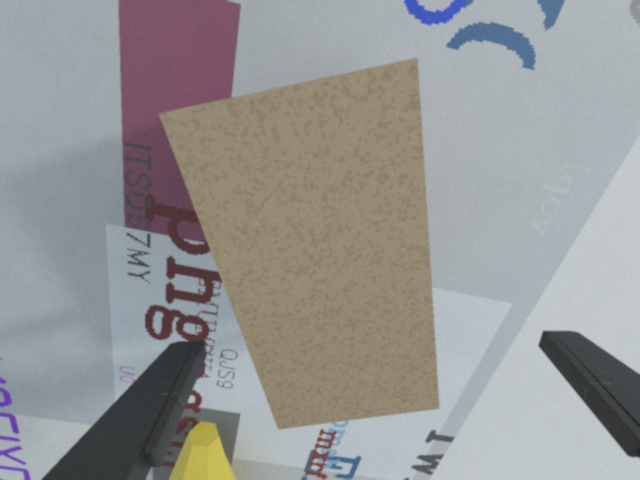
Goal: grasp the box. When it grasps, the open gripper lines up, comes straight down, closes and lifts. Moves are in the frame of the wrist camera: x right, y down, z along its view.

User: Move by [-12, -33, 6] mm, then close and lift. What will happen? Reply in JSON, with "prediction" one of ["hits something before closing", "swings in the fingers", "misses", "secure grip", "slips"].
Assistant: {"prediction": "secure grip"}

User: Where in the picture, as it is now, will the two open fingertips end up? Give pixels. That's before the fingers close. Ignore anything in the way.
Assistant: [167, 211] and [478, 201]

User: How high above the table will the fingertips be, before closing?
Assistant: 16 mm

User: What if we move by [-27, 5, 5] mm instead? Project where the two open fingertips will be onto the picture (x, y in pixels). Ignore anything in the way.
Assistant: [106, 360] and [418, 351]

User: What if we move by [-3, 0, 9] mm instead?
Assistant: [206, 336] and [507, 327]

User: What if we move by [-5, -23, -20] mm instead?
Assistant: [143, 256] and [585, 241]

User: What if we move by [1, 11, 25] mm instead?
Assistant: [236, 355] and [490, 348]

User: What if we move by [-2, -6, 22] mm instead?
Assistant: [224, 305] and [487, 297]

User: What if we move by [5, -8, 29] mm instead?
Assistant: [249, 293] and [495, 286]
